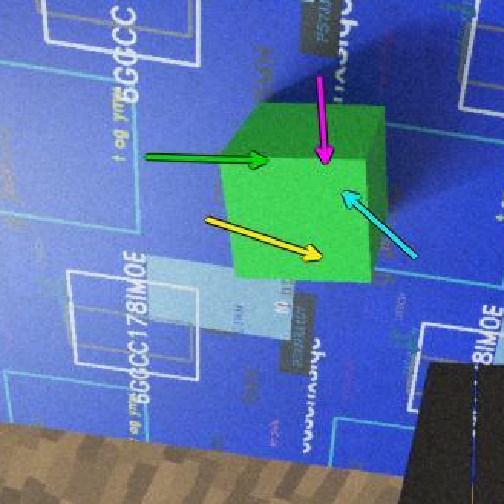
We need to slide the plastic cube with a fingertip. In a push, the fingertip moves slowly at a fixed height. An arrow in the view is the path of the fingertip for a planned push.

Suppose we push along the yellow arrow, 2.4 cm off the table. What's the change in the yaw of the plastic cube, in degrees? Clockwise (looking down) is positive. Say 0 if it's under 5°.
-49
